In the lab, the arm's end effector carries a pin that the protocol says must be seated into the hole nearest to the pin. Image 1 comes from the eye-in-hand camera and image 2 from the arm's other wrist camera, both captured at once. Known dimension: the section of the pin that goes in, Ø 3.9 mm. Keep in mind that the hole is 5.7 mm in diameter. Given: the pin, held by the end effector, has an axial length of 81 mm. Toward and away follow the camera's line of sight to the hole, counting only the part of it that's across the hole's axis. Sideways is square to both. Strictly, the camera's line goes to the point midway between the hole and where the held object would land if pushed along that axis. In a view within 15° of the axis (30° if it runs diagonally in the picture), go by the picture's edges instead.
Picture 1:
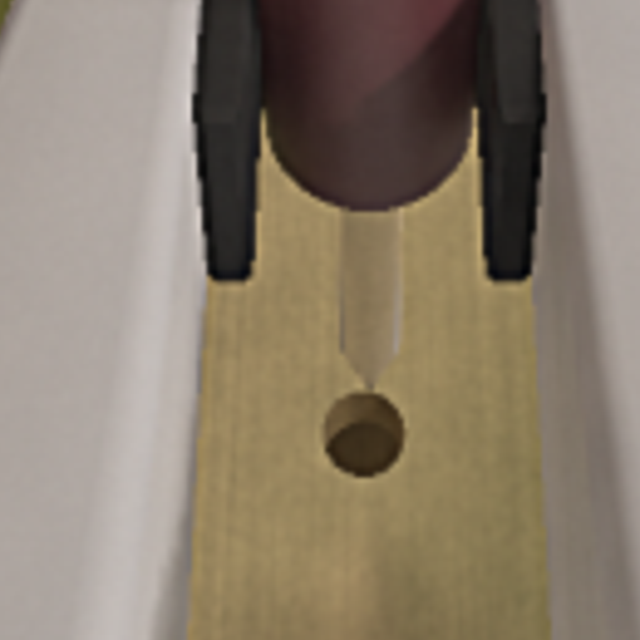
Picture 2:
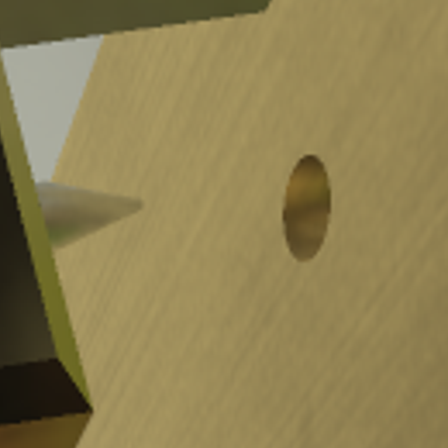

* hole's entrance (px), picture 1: (363, 433)
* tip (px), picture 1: (369, 385)
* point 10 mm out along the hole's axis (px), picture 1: (363, 358)
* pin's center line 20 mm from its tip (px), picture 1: (369, 212)
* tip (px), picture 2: (141, 204)
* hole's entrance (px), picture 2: (306, 209)
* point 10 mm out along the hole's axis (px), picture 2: (144, 233)
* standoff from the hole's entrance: 11 mm
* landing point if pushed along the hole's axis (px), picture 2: (319, 177)
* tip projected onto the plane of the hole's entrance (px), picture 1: (369, 465)

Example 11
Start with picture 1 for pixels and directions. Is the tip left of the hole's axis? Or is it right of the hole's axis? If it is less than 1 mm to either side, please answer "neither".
neither

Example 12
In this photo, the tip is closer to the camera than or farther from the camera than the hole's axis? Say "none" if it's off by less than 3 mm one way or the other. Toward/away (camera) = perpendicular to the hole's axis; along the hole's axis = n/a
none

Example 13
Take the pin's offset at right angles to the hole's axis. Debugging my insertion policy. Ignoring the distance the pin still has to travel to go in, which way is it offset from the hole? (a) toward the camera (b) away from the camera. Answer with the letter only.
a

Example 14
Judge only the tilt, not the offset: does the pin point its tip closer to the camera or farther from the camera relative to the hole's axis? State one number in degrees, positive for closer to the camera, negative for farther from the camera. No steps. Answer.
0
